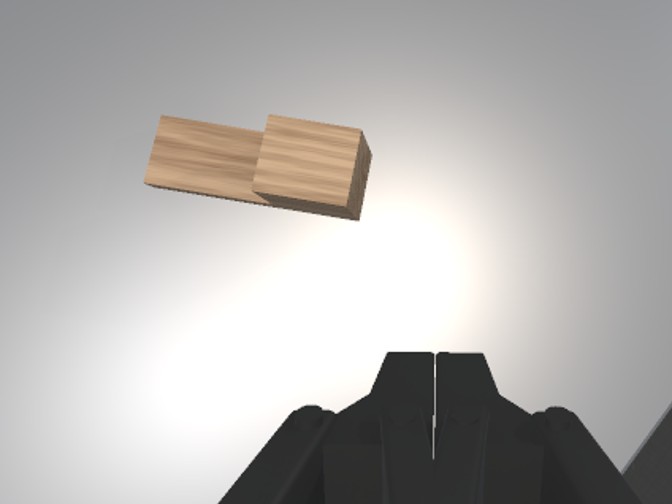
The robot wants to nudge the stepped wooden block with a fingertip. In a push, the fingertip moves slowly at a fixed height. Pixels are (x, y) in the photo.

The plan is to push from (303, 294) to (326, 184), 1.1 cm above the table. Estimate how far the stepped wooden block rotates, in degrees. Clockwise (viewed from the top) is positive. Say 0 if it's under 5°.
-19
